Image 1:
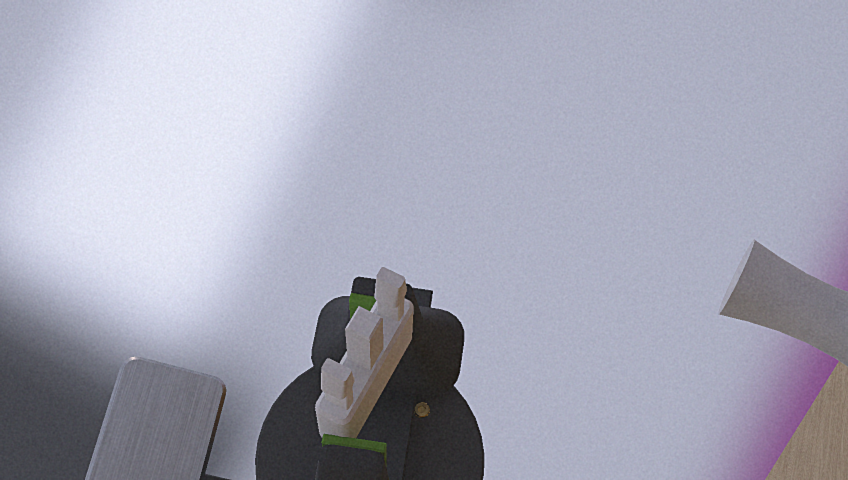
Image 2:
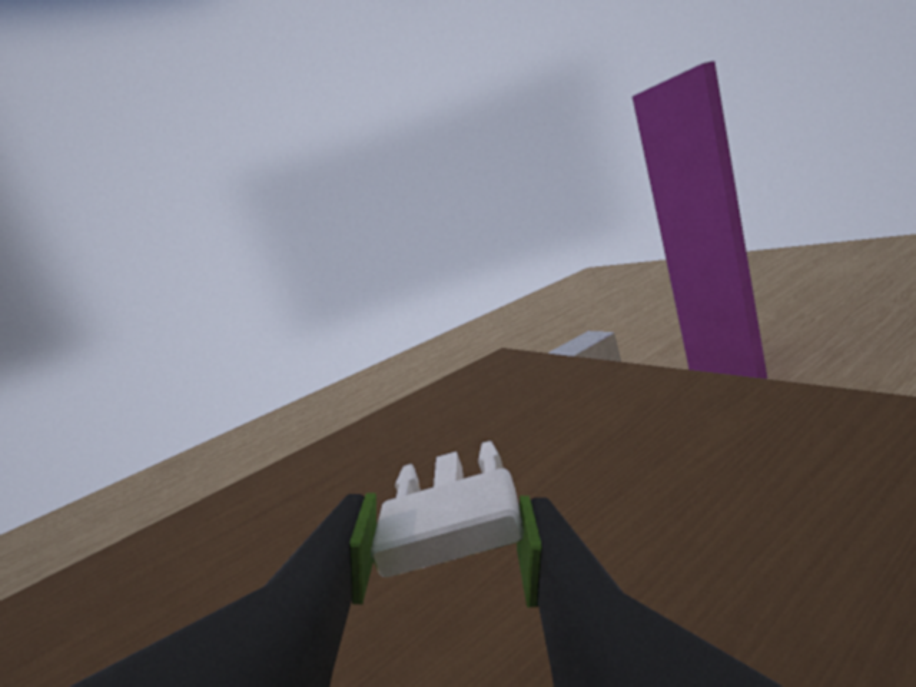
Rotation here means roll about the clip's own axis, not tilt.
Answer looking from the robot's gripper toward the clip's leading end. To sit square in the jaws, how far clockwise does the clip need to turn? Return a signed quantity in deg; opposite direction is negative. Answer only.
19
